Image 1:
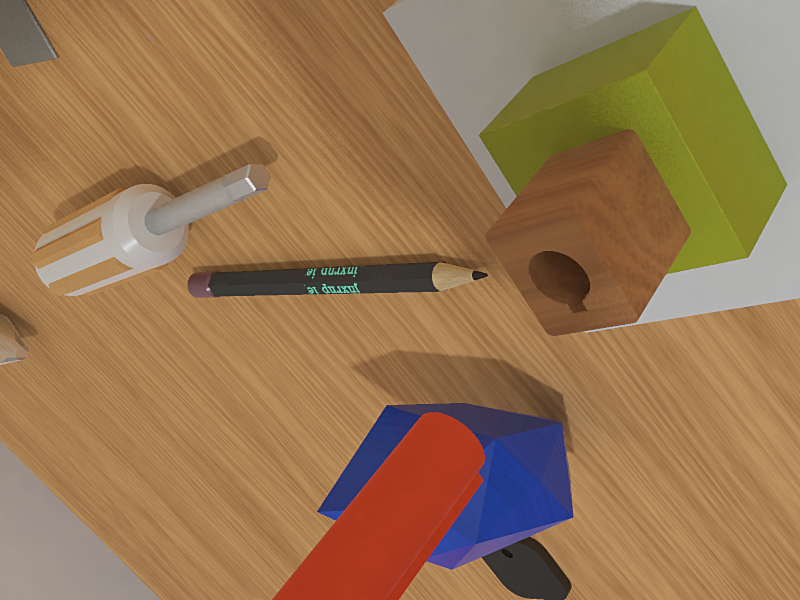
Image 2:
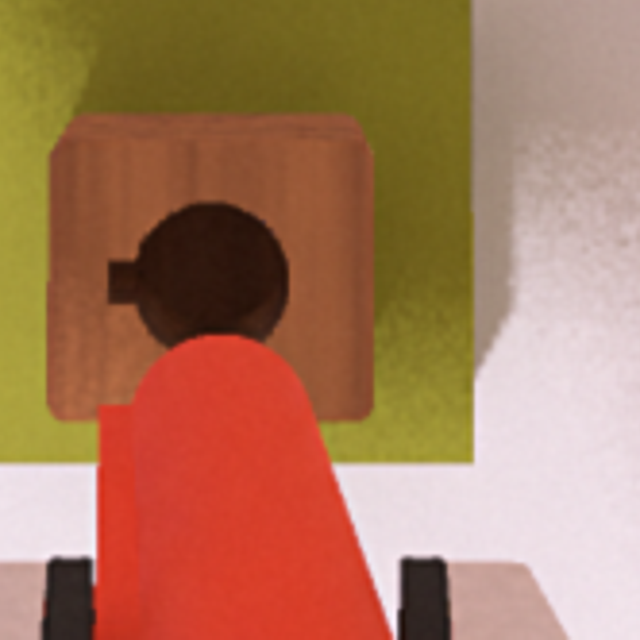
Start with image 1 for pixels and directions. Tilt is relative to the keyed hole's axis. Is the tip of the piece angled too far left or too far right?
Too far right
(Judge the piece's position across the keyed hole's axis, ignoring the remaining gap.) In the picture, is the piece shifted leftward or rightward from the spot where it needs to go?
It's shifted rightward.
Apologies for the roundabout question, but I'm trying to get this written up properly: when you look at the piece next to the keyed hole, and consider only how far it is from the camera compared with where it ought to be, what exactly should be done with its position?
Move it farther from the camera
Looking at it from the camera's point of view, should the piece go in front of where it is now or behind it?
behind
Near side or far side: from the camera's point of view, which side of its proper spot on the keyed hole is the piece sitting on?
Near side
